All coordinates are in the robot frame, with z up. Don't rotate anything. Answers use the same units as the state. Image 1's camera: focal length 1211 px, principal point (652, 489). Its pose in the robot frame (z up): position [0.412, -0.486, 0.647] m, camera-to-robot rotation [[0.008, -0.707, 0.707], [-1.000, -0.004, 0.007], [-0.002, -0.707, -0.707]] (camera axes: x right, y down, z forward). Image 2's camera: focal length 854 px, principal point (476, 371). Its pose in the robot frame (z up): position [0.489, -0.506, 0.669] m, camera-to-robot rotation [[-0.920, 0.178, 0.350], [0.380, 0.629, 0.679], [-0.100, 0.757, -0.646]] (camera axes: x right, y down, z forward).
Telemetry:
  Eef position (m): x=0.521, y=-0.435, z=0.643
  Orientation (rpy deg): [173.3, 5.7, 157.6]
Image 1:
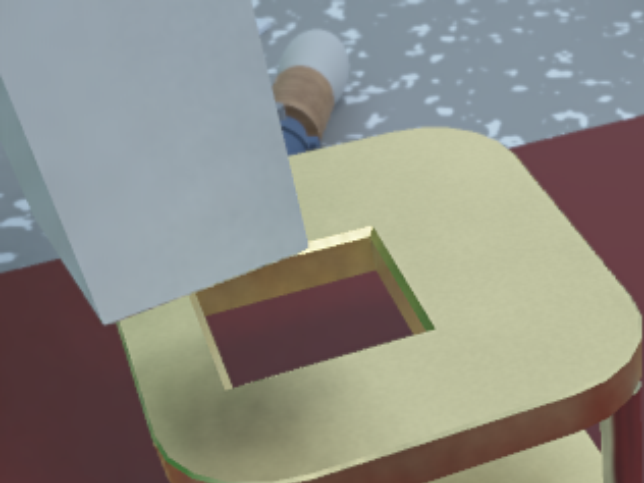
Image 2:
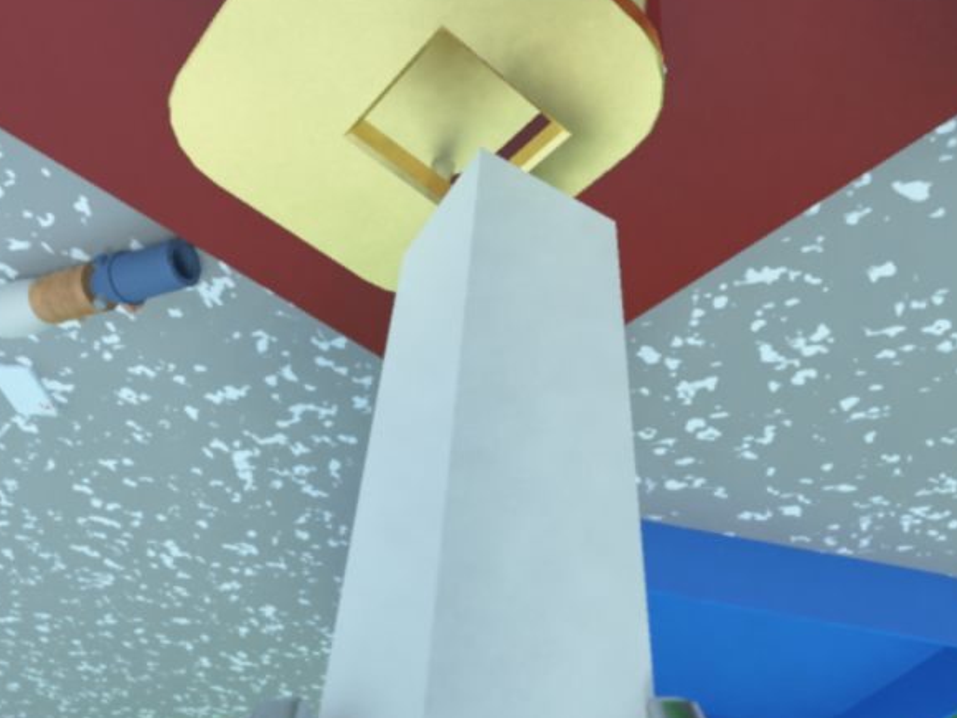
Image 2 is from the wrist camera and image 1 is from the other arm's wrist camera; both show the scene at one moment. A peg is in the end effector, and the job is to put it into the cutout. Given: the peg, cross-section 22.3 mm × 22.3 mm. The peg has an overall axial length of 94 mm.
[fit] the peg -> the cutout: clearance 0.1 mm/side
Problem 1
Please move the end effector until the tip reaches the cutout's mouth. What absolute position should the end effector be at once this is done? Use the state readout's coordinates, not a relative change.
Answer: x=0.526, y=-0.446, z=0.631
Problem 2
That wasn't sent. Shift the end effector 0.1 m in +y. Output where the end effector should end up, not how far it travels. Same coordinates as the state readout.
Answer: x=0.521, y=-0.335, z=0.643
